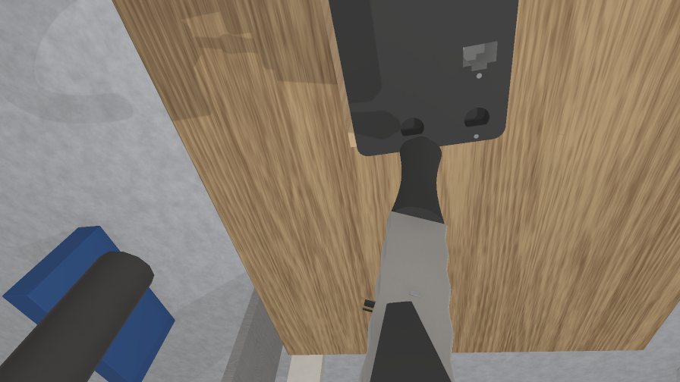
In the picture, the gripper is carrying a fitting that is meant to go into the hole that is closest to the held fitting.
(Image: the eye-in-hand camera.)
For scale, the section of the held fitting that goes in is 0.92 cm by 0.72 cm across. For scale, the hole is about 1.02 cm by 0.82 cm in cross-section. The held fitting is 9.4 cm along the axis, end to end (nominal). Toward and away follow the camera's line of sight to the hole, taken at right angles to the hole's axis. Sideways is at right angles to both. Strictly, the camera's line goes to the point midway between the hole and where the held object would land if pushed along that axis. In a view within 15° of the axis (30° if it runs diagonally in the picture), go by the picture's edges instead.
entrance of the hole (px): (412, 128)
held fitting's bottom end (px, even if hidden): (420, 146)
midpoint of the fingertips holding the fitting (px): (402, 324)
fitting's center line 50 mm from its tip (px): (415, 231)
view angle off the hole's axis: 26°
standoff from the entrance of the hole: 17.4 mm
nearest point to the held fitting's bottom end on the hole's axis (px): (417, 147)
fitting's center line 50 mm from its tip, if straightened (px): (446, 234)
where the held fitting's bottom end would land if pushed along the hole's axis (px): (415, 128)
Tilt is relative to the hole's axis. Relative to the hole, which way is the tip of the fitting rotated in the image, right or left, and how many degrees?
Right, 9 degrees
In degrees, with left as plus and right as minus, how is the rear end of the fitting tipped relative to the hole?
+9°
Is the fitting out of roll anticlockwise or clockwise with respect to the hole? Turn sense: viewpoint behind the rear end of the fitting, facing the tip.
clockwise
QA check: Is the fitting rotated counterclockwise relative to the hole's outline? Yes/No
No
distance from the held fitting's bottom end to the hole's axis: 1.4 mm
